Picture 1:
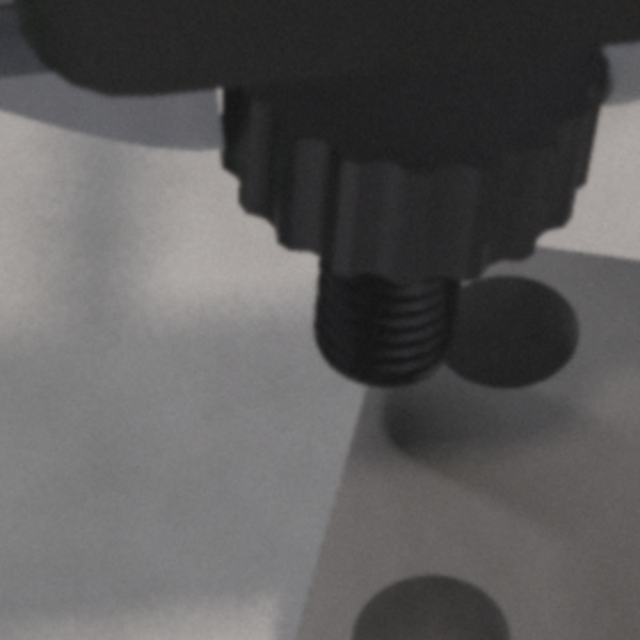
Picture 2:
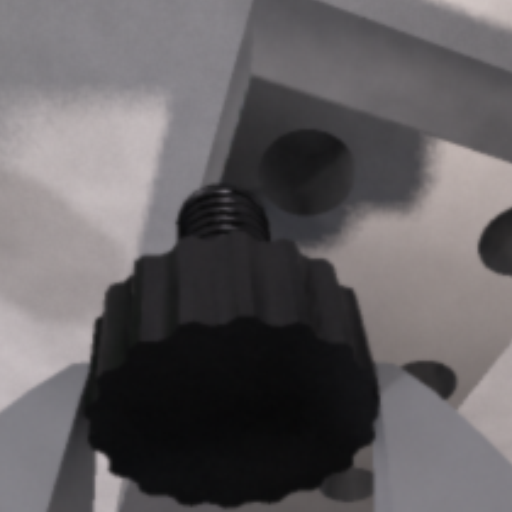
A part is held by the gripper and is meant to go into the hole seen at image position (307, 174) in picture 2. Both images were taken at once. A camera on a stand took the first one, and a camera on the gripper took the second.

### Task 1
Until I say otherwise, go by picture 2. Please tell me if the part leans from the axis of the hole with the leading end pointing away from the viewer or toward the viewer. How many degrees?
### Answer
away, 1 degree

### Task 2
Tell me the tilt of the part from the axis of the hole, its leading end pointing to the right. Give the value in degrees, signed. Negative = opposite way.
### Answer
-6

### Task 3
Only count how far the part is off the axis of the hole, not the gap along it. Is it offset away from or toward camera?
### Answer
Away

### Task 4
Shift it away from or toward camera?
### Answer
Toward

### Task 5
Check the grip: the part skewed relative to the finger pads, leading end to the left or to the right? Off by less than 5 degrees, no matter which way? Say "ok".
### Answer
left
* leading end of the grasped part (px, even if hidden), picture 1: (382, 338)
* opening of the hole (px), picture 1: (506, 331)
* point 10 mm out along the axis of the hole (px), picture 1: (506, 286)
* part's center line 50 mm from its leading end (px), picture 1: (412, 78)
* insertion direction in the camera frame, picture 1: [0.04, 0.58, 0.81]
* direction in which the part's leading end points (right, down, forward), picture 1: [-0.06, 0.60, 0.80]
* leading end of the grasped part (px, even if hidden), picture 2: (222, 221)
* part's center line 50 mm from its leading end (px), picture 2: (234, 392)
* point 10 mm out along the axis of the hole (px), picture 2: (307, 201)
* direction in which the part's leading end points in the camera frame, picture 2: [-0.11, -0.74, 0.67]
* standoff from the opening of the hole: 8.8 mm
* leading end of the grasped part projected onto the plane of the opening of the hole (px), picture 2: (225, 198)
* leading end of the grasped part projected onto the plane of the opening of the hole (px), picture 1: (384, 377)

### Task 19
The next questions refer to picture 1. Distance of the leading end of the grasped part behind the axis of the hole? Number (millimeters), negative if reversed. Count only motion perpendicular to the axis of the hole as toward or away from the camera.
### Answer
-8.0

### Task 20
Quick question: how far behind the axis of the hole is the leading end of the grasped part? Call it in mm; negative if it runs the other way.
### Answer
-8.0
